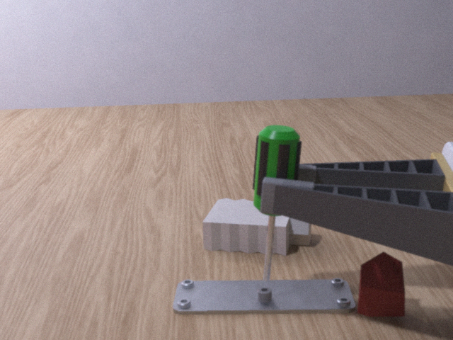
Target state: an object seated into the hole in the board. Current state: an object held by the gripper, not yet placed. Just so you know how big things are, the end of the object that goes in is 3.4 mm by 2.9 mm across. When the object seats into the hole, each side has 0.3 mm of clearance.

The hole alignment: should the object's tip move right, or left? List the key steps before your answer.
Tip at (266, 280), hole at (264, 289)
Gap along the axis ≈ 4.3 mm
Pushed straight in, it lands at (266, 288)
Its miss has a component of 1.8 px right
Scale that way ≈ 2.02 px/mm
Offset = 1.8 / 2.02 = 0.9 mm
Answer: left
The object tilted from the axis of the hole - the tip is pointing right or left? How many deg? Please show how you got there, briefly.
Tip at (266, 280)
50 mm back along its center line: (275, 184)
If it were straight, that would be at (265, 184)
The difference has a component of 9.2 px right
At about 2.12 px/mm, that's 9.2 / 2.12 = 4.3 mm
Its upper end leans asin(4.3 / 50) = 5° that way, so its tip points left
Answer: 5° left
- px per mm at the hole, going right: 2.0
